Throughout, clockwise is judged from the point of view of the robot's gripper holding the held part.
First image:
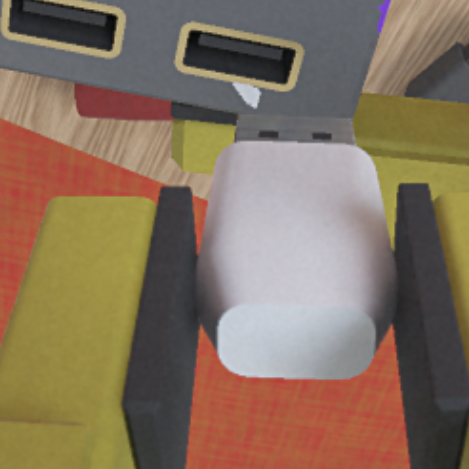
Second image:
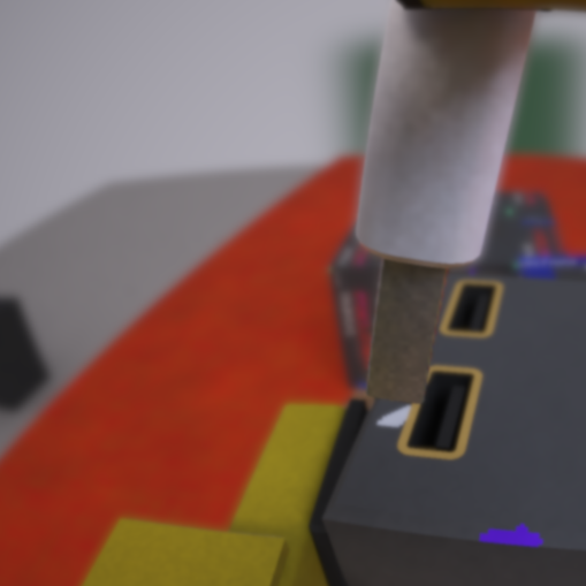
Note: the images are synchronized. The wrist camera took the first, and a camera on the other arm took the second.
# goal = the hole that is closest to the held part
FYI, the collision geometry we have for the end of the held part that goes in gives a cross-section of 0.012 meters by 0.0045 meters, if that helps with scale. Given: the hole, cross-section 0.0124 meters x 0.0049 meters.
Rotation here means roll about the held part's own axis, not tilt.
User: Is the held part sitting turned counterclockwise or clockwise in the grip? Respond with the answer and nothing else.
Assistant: Clockwise

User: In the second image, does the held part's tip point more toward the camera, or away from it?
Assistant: Away
